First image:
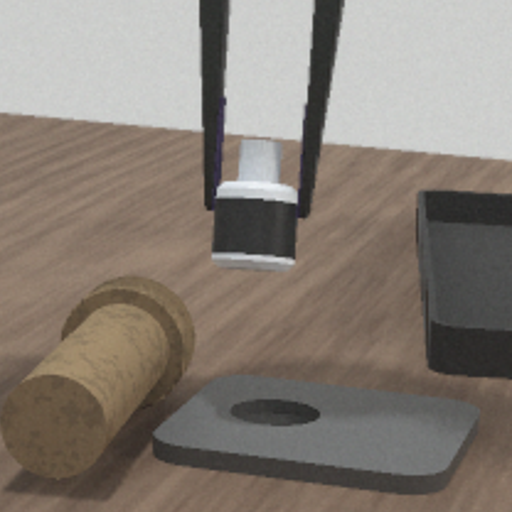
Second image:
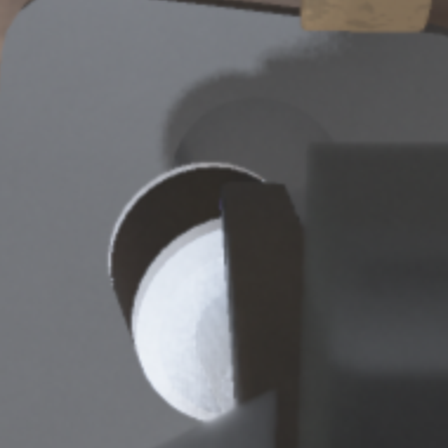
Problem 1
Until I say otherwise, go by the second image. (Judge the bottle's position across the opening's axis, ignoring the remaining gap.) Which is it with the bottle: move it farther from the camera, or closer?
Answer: Move it farther from the camera, 7 mm.
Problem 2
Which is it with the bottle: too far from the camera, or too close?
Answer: Too close to the camera, 7 mm.
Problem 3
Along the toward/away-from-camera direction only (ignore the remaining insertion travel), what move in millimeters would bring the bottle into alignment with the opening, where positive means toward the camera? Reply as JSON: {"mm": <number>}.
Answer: {"mm": -7}
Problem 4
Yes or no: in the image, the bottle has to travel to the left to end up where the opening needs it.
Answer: No
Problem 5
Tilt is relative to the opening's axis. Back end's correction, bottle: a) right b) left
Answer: b
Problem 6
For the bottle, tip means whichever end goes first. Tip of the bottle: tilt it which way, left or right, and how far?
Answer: 15° to the right
